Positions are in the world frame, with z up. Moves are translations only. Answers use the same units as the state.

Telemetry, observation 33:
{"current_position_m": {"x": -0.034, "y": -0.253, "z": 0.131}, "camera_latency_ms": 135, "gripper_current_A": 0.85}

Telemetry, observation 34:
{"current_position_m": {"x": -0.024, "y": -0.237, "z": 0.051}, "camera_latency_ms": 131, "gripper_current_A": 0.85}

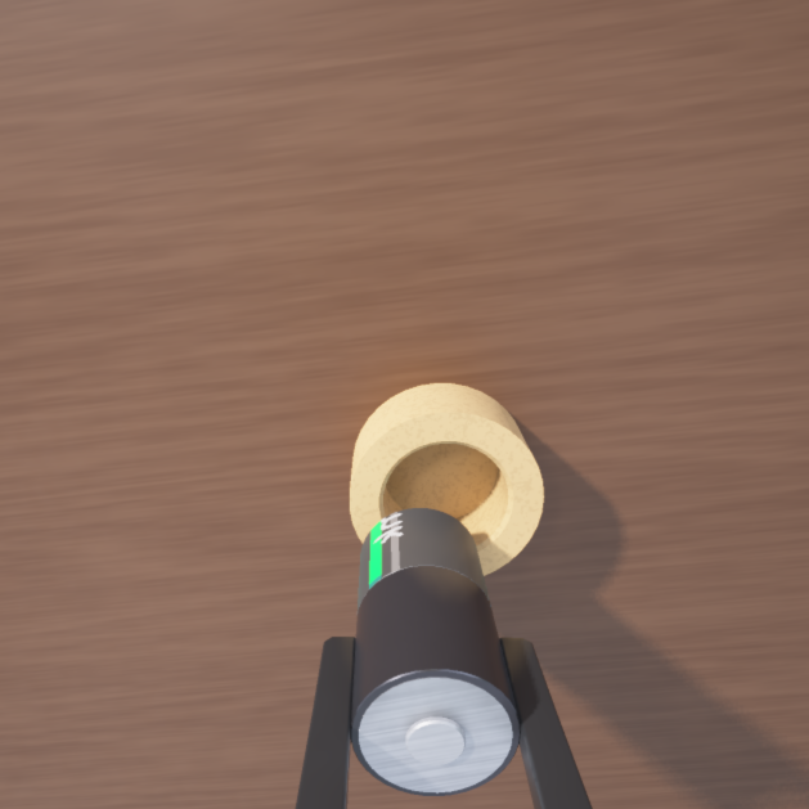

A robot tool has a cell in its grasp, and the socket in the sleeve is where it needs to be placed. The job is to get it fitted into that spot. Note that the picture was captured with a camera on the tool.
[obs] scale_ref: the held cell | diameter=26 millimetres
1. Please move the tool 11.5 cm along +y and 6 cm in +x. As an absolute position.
{"x": 0.036, "y": -0.122, "z": 0.051}
